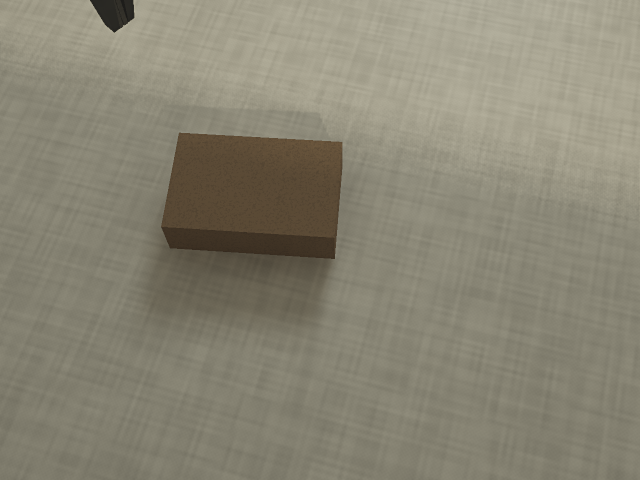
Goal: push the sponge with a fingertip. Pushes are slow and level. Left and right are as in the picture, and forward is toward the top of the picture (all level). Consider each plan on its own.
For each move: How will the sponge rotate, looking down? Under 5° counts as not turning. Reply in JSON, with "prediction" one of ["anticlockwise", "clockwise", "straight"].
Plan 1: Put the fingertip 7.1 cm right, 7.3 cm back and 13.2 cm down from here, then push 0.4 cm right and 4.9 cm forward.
{"prediction": "anticlockwise"}
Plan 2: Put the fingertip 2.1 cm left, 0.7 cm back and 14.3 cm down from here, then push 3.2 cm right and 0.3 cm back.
{"prediction": "straight"}
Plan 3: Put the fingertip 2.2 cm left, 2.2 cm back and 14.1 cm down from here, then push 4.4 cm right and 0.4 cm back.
{"prediction": "anticlockwise"}
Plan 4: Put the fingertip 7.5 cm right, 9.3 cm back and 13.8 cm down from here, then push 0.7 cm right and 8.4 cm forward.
{"prediction": "anticlockwise"}
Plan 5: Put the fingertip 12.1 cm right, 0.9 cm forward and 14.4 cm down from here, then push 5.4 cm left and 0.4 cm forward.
{"prediction": "anticlockwise"}
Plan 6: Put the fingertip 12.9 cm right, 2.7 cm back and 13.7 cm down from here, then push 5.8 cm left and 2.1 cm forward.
{"prediction": "anticlockwise"}
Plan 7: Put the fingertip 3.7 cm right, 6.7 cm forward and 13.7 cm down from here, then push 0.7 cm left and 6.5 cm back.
{"prediction": "anticlockwise"}
